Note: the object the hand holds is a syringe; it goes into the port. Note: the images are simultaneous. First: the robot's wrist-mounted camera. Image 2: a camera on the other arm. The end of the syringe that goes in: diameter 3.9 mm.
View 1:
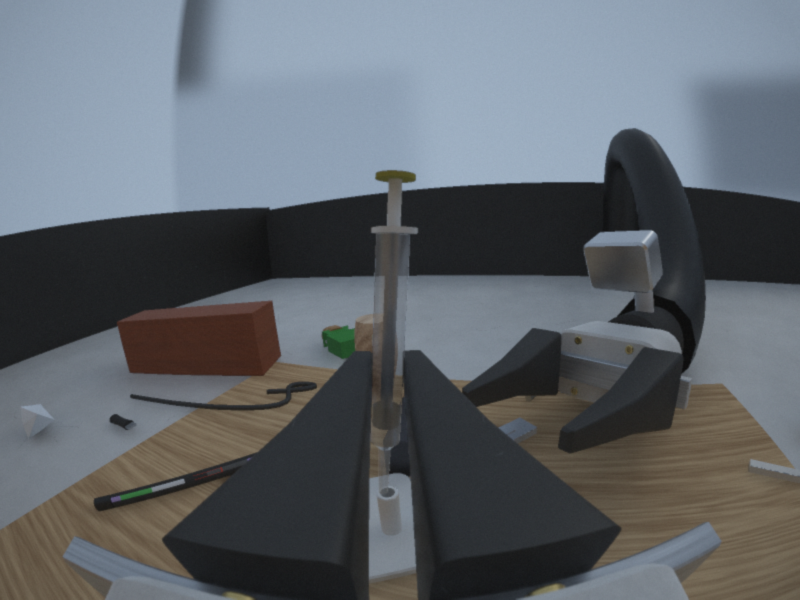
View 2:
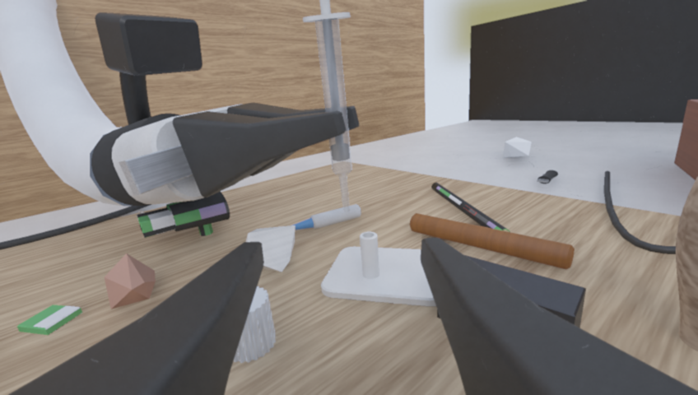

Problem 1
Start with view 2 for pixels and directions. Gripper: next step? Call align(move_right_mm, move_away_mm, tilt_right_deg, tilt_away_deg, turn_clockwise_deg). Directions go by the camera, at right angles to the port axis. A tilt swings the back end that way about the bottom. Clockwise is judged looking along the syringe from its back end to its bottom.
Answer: align(9.8, -5.9, 0, 7, 0)
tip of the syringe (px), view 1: [383, 491]
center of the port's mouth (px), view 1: [387, 492]
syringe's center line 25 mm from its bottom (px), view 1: [385, 431]
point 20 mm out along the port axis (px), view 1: [382, 453]
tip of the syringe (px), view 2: [346, 210]
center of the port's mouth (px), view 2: [368, 235]
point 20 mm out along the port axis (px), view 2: [365, 196]
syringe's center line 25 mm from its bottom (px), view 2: [341, 164]
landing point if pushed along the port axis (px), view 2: [348, 231]
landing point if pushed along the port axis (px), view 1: [386, 513]
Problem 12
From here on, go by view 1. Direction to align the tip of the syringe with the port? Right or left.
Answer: right
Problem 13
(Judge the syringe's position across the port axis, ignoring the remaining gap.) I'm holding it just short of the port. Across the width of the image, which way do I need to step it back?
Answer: To the right.
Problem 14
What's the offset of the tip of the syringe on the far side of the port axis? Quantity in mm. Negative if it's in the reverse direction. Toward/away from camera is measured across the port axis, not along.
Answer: -11.4
